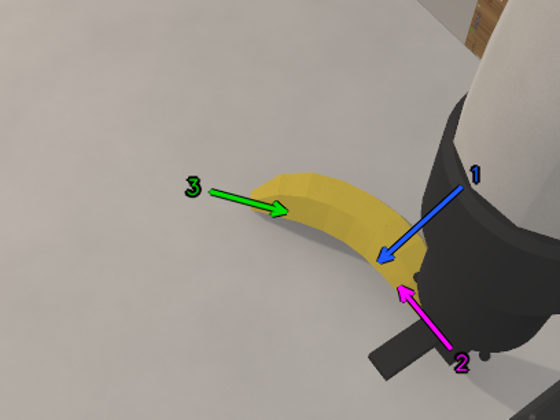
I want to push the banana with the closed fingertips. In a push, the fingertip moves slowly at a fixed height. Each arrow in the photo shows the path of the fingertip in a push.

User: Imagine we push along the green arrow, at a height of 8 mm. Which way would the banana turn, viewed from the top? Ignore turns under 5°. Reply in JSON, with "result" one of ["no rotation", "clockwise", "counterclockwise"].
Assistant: {"result": "no rotation"}
